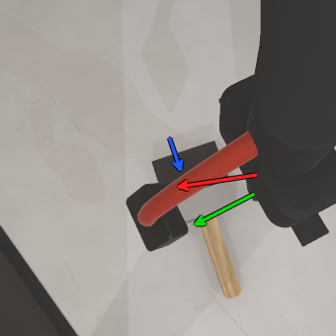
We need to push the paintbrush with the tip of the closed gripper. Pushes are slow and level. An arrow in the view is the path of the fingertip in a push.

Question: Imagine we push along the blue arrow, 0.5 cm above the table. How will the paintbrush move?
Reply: It slides along with almost no turn.
